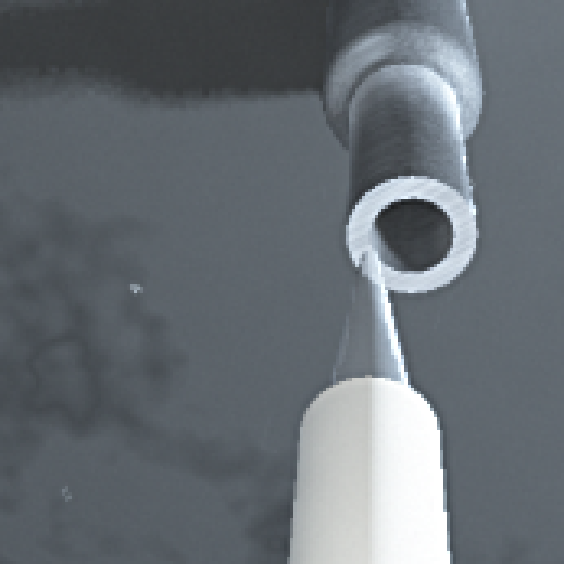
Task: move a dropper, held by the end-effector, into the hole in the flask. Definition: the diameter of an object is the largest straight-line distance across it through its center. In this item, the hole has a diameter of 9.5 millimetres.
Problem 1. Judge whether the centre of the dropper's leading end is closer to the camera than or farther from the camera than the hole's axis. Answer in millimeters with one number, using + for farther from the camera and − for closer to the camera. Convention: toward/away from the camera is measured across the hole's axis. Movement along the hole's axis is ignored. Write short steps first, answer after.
Tip at (369, 256), hole at (412, 235)
Gap along the axis ≈ 7.5 mm
Pushed straight in, it lands at (369, 224)
Its miss has a component of 12.8 px closer to the camera
Scale that way ≈ 7.96 px/mm
Offset = 12.8 / 7.96 = 1.6 mm
So: -1.6

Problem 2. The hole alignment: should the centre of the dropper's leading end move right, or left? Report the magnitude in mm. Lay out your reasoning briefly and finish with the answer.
Tip at (369, 256), hole at (412, 235)
Gap along the axis ≈ 7.5 mm
Pushed straight in, it lands at (369, 224)
Its miss has a component of 42.4 px left
Scale that way ≈ 8.92 px/mm
Offset = 42.4 / 8.92 = 4.8 mm
So: 4.8 mm right

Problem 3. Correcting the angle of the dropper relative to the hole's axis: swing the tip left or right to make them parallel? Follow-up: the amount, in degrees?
0°

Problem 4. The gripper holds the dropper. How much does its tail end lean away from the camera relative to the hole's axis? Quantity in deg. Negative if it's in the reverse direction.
-3
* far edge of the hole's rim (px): (413, 272)
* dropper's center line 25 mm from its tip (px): (369, 376)
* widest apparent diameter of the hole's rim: 84 px
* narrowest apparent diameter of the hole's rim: 74 px
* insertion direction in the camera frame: [0.00, -0.38, 0.92]
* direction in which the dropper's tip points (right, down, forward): [0.00, -0.34, 0.94]
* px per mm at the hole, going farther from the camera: 7.9
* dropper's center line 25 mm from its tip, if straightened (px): (370, 386)
